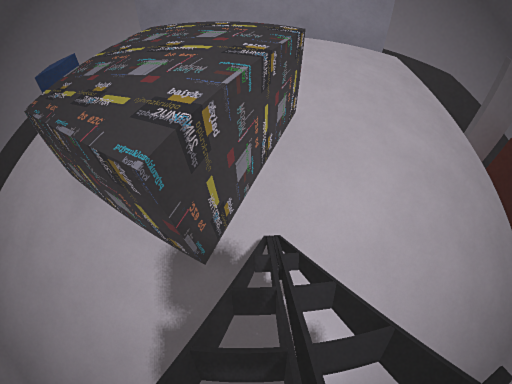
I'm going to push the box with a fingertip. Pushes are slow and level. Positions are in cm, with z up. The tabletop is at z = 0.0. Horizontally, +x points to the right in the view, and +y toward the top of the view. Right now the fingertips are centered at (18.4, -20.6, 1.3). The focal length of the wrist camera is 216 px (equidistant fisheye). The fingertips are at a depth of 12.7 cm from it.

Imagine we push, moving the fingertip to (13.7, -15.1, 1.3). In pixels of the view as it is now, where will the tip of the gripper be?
(206, 169)

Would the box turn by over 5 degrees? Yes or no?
No

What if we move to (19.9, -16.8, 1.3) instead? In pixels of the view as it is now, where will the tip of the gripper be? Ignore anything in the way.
(292, 186)
